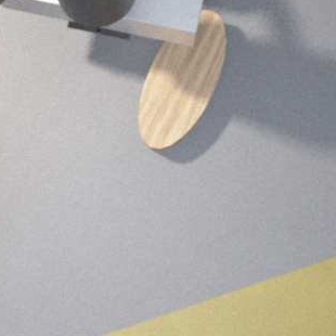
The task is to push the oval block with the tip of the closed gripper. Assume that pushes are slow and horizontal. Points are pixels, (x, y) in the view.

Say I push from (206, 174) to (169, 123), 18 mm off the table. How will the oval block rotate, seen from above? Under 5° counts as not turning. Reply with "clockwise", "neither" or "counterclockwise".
clockwise
